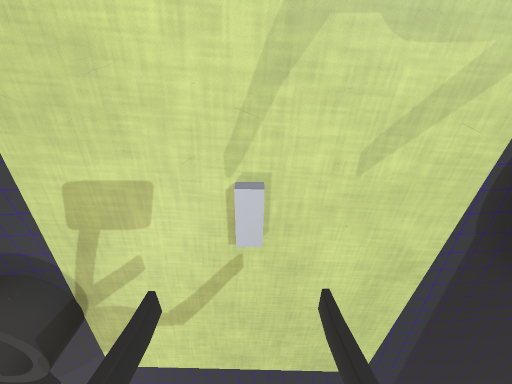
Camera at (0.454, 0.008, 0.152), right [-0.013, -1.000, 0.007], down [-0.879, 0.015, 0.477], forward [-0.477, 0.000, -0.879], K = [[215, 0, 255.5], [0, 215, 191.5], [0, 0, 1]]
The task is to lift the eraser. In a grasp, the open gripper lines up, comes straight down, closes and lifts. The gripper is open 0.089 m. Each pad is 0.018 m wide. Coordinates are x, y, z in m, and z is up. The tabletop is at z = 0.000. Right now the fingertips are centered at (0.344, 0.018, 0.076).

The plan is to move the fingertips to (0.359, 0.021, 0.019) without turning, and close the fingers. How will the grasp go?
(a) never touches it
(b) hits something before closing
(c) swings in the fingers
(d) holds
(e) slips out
a
